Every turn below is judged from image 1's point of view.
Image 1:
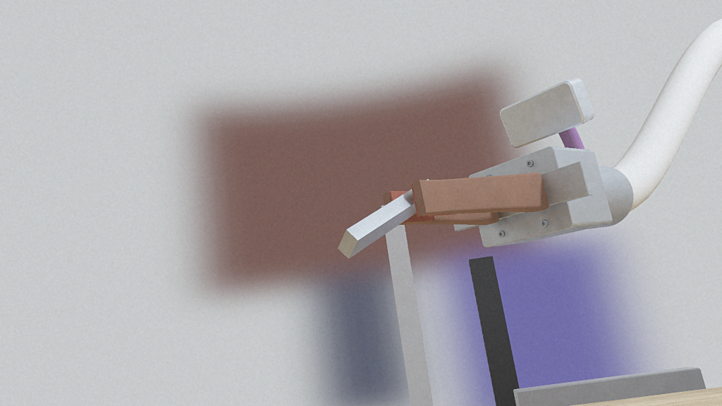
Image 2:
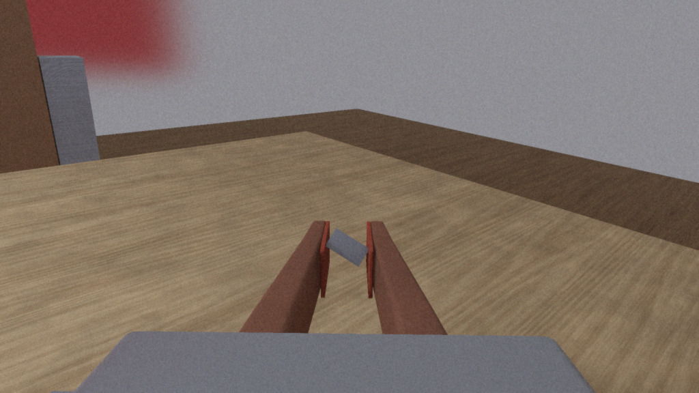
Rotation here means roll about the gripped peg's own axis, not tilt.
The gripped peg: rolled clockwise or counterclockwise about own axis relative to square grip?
Counterclockwise
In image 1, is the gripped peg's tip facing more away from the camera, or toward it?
Toward
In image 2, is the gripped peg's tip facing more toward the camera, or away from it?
Away
